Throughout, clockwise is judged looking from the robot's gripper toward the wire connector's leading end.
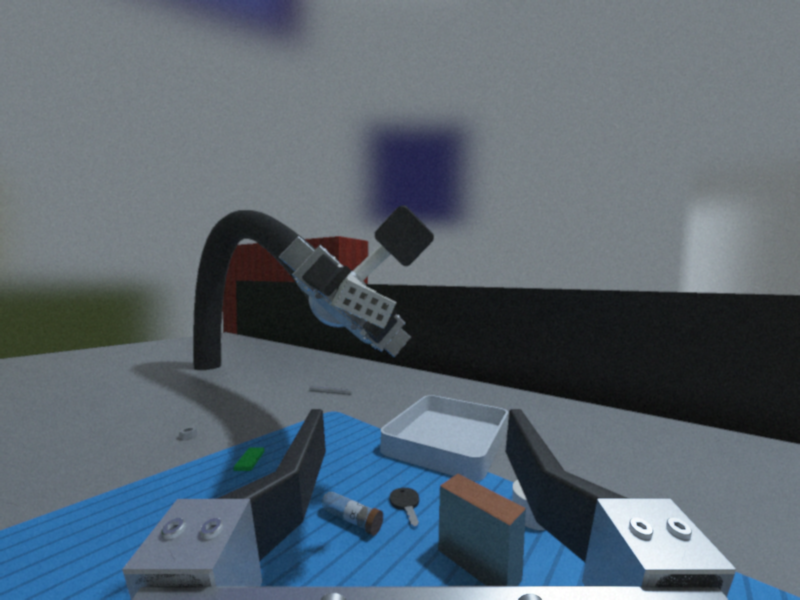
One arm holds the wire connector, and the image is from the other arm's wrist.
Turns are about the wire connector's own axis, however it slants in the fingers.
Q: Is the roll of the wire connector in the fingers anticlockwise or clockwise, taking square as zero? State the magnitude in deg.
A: clockwise, 16°
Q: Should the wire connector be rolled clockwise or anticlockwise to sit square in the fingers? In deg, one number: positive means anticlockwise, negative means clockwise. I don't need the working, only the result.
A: 16
